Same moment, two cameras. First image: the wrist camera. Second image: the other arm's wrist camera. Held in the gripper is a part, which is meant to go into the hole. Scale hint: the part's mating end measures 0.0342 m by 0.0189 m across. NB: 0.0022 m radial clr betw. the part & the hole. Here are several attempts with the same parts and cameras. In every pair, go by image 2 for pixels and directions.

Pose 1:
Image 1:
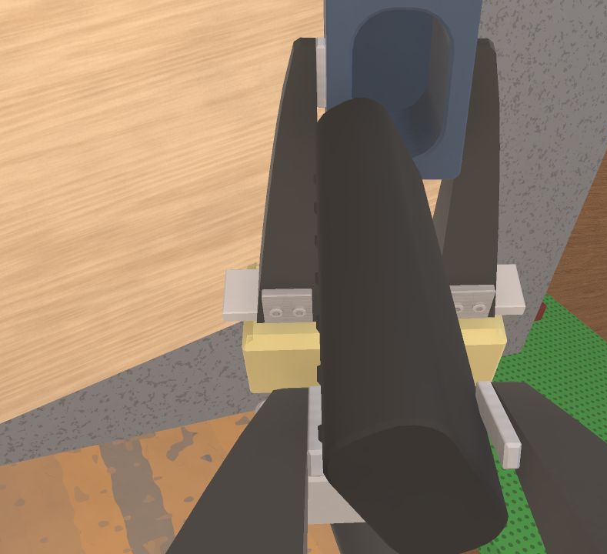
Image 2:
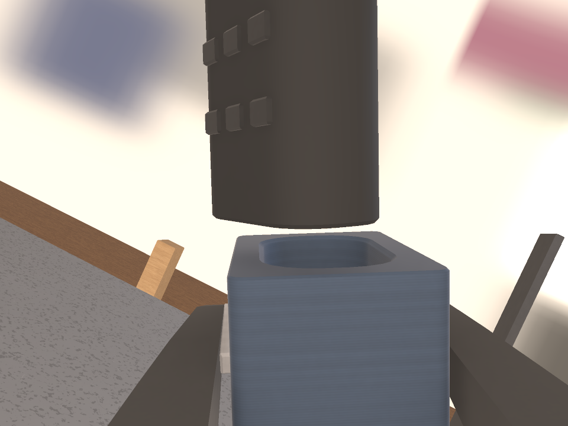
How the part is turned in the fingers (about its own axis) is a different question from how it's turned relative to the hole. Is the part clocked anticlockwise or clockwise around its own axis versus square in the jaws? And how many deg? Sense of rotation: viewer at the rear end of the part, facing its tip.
28° anticlockwise
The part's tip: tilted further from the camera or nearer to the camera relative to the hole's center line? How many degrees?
1° nearer
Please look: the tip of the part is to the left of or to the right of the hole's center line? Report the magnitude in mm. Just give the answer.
6 mm left
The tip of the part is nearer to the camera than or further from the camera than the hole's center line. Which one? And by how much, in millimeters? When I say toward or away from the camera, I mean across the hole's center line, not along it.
15 mm nearer
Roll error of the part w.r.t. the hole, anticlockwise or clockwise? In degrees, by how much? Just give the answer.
28° anticlockwise
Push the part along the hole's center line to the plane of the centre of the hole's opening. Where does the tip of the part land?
x=290, y=263

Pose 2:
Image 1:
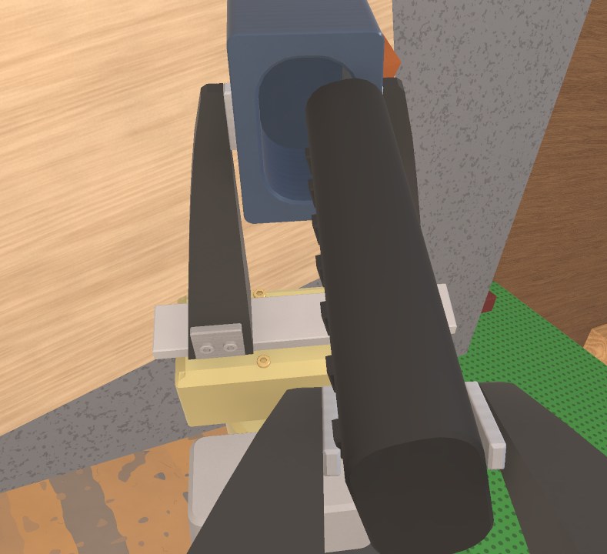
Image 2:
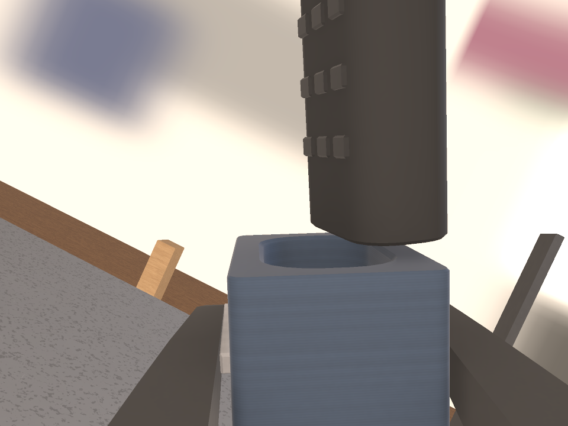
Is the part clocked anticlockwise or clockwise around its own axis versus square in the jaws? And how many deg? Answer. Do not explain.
13° anticlockwise
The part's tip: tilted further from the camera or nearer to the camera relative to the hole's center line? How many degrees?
3° further
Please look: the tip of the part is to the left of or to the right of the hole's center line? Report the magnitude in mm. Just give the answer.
10 mm right
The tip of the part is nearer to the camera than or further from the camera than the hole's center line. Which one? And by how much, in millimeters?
1 mm further
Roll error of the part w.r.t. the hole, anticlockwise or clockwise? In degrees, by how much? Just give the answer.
13° anticlockwise
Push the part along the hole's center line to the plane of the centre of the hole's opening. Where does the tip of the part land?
x=373, y=247

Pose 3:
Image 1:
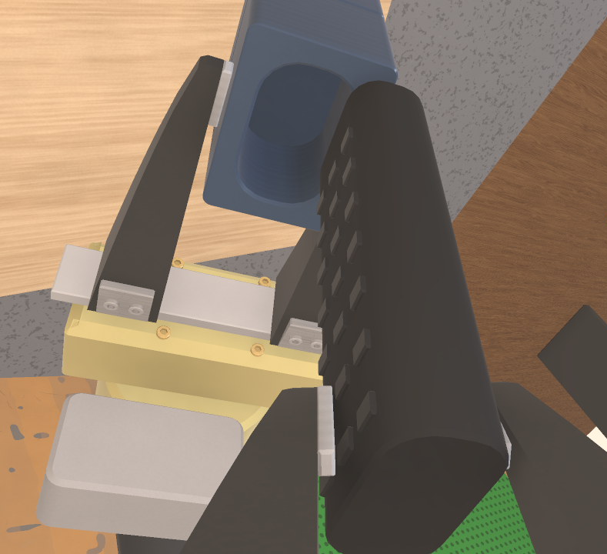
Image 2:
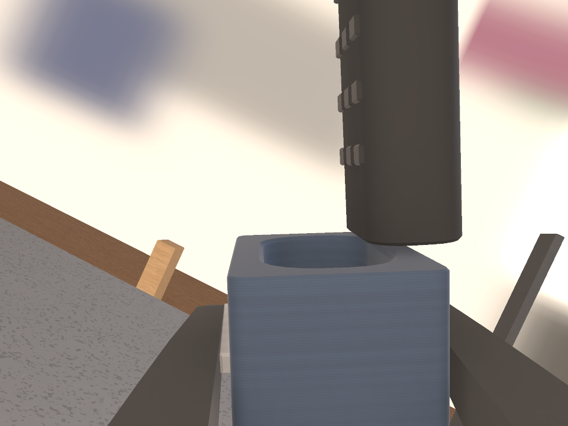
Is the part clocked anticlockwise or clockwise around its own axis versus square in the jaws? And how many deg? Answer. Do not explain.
19° clockwise
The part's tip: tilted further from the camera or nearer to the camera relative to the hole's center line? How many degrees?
0°
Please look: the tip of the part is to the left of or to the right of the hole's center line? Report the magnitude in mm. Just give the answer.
16 mm right
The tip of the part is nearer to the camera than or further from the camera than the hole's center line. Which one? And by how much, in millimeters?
9 mm further
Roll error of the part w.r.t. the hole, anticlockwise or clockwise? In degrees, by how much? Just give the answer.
0°
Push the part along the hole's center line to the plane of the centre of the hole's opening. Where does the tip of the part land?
x=398, y=241
